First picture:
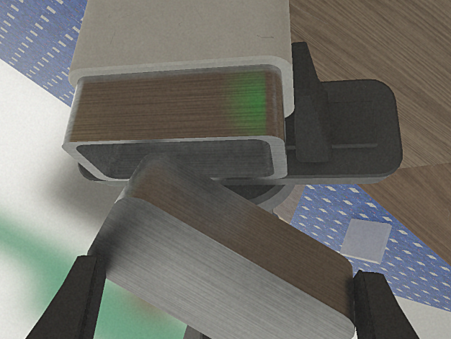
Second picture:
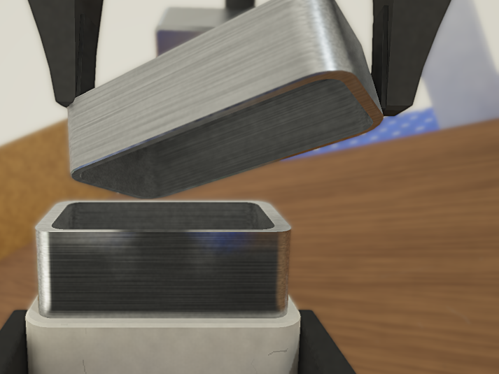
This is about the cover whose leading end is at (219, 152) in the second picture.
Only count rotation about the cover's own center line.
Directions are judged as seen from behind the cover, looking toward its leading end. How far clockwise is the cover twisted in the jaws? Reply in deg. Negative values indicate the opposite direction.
25.4

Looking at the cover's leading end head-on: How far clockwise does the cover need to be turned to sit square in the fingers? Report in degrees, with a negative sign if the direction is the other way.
25.4

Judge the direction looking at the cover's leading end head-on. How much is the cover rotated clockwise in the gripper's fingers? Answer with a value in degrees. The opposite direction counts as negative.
-25.4

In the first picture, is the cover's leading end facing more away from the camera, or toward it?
away

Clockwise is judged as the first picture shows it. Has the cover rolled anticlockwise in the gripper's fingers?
no
